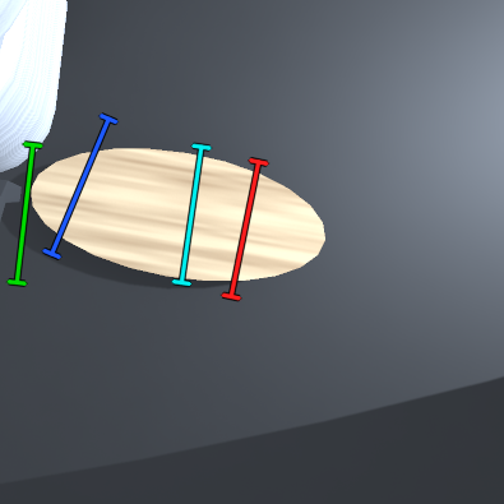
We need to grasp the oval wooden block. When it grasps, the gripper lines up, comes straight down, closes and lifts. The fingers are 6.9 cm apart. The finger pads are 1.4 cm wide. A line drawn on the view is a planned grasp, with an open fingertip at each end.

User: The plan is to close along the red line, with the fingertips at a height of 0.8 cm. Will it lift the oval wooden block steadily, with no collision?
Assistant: Yes
